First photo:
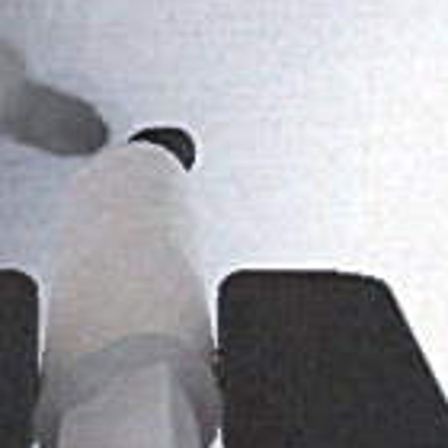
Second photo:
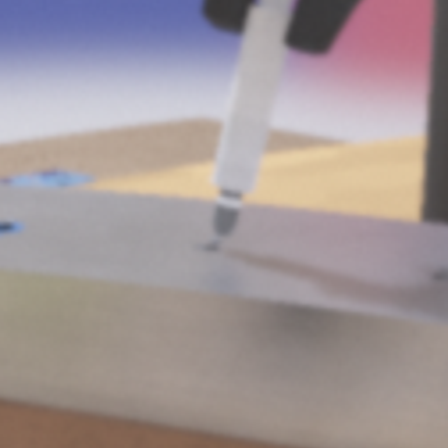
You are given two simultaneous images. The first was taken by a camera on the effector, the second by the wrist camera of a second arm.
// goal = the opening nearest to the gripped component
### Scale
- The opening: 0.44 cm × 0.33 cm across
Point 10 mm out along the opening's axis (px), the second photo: (208, 187)
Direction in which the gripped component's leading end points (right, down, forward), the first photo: [0.00, -0.11, 0.99]
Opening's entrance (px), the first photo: (160, 154)

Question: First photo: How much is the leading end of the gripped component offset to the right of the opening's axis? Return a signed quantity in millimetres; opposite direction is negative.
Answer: -2.5

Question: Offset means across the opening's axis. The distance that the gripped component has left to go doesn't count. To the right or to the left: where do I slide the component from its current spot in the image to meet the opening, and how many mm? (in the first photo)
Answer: To the right, 2.5 mm
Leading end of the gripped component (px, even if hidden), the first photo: (127, 161)
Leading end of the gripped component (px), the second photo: (221, 235)

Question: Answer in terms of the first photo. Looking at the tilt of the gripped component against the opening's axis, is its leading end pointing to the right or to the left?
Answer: Right

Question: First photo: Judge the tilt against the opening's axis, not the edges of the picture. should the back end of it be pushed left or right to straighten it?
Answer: right

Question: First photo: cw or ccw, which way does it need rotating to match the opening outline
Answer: cw

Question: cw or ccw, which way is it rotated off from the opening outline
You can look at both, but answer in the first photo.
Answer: ccw
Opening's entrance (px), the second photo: (207, 247)
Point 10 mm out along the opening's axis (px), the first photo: (203, 199)
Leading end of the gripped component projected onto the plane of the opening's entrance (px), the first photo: (119, 151)
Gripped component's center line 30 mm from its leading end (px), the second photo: (263, 54)
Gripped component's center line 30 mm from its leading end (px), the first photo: (127, 346)
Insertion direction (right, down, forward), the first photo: [-0.21, -0.12, 0.97]
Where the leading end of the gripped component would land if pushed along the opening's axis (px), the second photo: (221, 249)

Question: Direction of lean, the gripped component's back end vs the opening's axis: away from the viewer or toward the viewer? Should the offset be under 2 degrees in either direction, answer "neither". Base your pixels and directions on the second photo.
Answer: Toward

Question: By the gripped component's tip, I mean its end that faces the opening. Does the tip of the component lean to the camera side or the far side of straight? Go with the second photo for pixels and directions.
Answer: It leans to the far side, by 4°.
